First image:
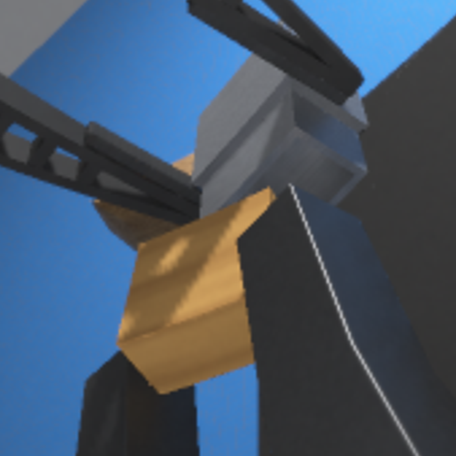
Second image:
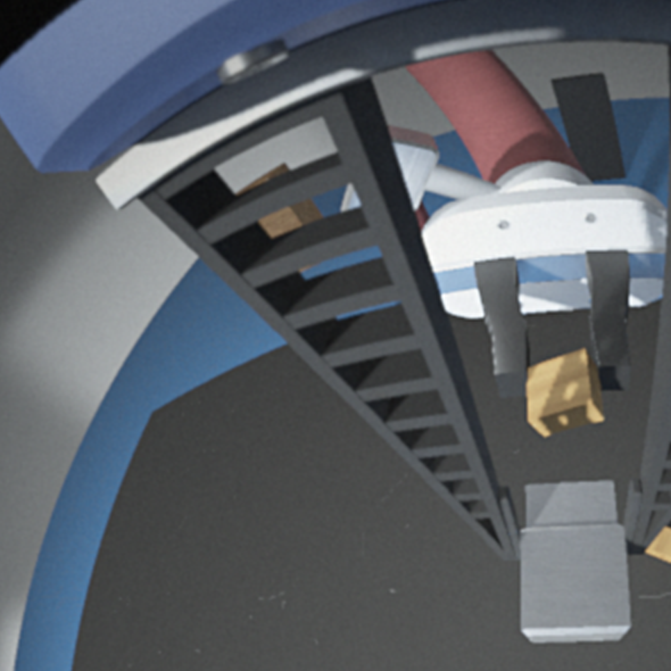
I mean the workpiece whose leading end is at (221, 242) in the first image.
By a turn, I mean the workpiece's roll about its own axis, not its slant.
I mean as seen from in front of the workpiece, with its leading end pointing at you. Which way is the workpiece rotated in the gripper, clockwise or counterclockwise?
Counterclockwise

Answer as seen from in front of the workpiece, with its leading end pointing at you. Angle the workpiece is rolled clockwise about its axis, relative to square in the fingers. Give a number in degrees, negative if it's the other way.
-23.1

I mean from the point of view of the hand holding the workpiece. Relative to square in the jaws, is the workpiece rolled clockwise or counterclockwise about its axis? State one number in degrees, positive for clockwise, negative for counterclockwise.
23.1
